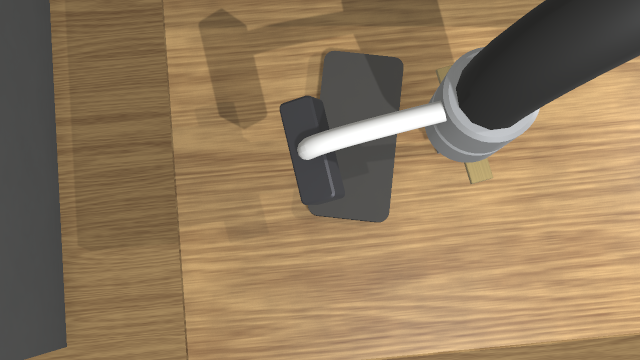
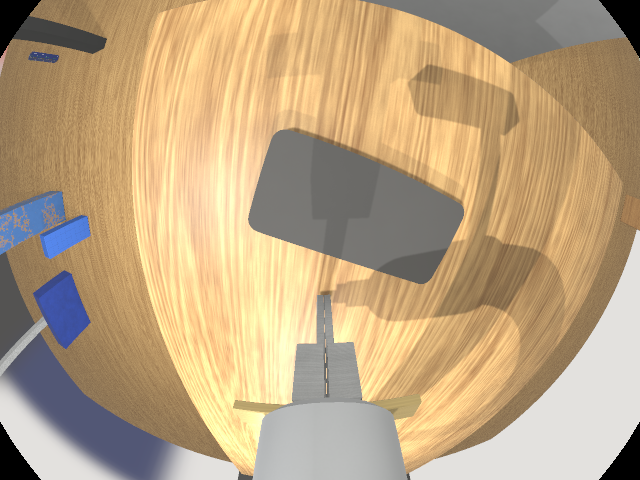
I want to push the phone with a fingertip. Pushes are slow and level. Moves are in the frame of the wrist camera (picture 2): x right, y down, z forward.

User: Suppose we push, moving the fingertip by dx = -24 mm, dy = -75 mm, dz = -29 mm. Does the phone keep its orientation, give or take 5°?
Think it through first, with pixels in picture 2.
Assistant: The push goes from (323, 300) to (288, 202).
In picture 2, it goes mostly up.
The center of mass is at (364, 213).
The push's line passes left of the center of mass.
Pushing up, left of the center of mass, turns it clockwise.
Answer: No
